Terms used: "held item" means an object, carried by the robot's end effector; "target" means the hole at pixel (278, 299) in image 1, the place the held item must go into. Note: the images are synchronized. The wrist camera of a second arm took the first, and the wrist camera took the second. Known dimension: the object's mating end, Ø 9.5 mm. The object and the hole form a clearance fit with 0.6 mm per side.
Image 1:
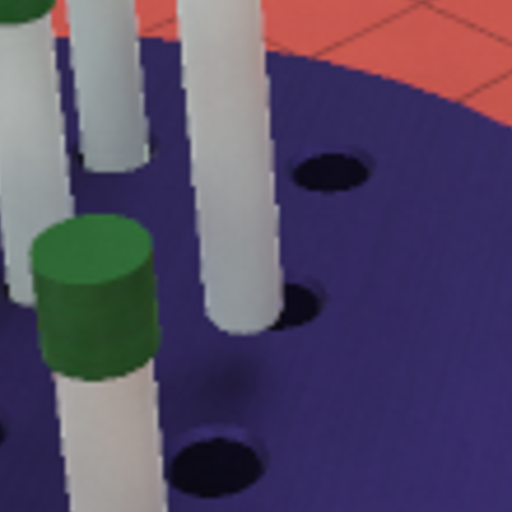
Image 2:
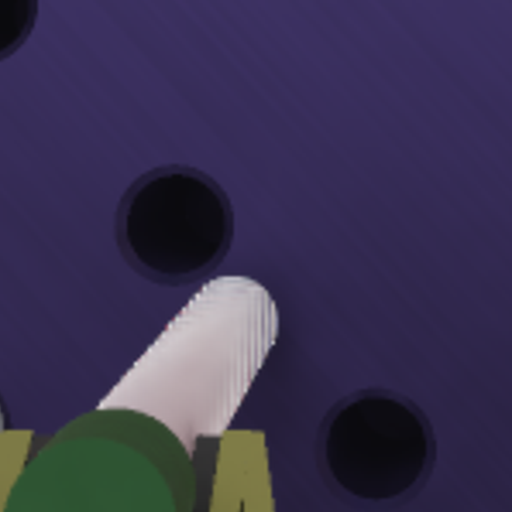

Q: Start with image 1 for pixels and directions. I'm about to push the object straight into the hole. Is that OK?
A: No. Swing the object's tail end 3 deg away from the camera, pivoting on its tip. Shift the object 4 mm right and 11 mm away from the camera. Then slide it straight in.
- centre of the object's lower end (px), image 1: (245, 311)
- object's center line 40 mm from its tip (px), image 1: (222, 37)
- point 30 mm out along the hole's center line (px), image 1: (266, 101)
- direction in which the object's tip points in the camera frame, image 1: [0.05, 0.86, 0.51]
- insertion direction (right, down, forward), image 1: [0.04, 0.88, 0.48]
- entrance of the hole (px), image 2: (174, 225)
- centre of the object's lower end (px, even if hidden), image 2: (233, 320)
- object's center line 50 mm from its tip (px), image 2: (173, 406)
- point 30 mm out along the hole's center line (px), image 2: (125, 247)
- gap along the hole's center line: 7 mm
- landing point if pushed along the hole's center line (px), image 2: (241, 314)
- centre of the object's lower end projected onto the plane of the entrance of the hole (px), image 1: (248, 354)
